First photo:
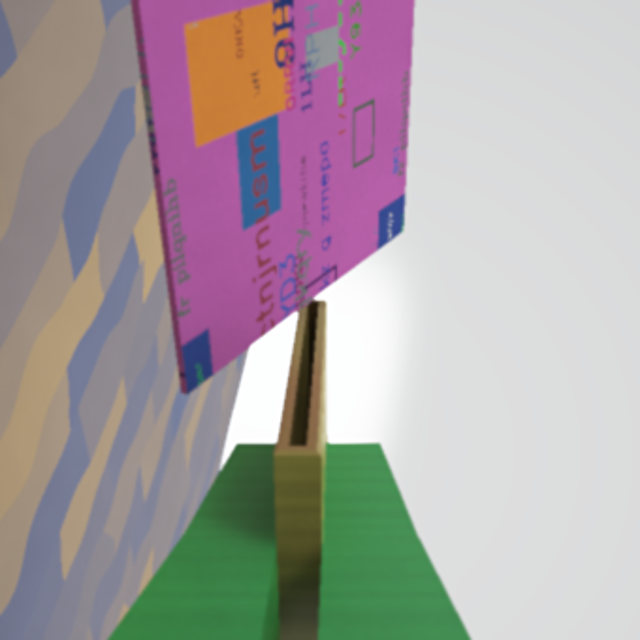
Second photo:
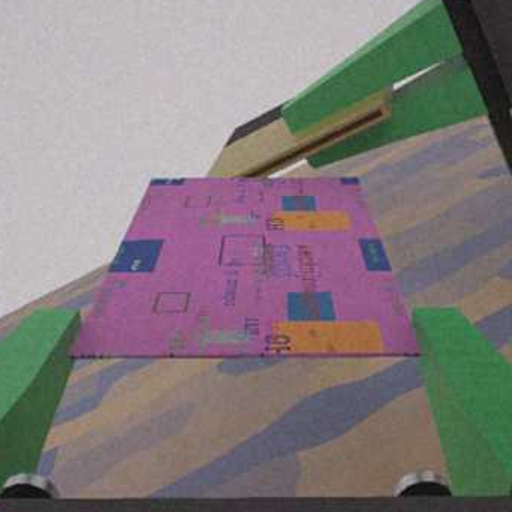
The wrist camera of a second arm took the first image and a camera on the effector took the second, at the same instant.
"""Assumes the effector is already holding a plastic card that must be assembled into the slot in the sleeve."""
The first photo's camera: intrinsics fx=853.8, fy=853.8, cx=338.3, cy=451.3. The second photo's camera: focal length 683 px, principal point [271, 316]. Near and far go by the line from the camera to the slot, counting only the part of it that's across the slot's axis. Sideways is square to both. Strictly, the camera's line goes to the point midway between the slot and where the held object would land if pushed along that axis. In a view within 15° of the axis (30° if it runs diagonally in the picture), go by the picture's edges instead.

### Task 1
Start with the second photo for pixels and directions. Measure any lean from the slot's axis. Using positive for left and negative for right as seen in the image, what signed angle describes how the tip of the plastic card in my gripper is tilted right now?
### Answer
7.1°
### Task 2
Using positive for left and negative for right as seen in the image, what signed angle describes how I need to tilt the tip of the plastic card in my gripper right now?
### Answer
-7.1°
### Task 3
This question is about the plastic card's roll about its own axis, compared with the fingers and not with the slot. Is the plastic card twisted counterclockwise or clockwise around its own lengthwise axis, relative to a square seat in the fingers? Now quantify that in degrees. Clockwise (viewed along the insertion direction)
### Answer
0.0°
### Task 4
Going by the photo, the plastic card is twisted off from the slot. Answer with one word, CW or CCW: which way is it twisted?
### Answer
CW
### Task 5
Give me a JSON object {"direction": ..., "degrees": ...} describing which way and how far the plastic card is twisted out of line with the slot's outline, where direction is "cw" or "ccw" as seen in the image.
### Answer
{"direction": "cw", "degrees": 29.5}
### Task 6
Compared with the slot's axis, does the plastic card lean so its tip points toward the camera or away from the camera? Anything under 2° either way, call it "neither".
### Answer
away
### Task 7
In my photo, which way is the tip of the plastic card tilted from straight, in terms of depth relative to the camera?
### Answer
Away from the camera
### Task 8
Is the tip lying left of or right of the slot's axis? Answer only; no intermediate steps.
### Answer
left
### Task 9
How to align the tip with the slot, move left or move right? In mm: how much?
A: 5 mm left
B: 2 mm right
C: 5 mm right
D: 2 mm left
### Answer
C
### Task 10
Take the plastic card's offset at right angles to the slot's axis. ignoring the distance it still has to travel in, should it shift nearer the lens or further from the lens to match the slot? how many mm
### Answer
nearer the lens, 7 mm
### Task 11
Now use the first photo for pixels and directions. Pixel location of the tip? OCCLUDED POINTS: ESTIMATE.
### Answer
[311, 299]
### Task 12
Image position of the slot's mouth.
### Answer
[307, 356]
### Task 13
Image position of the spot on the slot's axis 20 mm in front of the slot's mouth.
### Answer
[304, 191]
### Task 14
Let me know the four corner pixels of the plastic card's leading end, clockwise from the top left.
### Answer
[188, 388], [394, 234], [399, 235], [195, 390]
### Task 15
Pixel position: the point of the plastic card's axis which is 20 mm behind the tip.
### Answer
[307, 145]
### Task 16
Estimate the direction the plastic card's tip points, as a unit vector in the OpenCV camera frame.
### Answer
[0.00, 0.81, 0.59]
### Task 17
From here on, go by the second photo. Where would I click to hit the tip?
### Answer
[254, 179]
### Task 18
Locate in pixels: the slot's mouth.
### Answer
[286, 158]
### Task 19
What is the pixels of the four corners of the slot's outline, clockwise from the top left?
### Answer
[202, 196], [377, 110], [380, 116], [205, 201]
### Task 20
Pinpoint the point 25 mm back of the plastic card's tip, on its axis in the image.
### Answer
[252, 213]
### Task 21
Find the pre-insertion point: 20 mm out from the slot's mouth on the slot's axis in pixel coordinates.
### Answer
[273, 190]
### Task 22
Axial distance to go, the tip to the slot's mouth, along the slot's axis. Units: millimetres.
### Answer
5 mm
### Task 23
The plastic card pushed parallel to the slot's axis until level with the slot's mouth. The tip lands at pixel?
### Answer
[258, 171]
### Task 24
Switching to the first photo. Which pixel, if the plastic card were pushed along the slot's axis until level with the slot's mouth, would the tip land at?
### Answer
[311, 336]
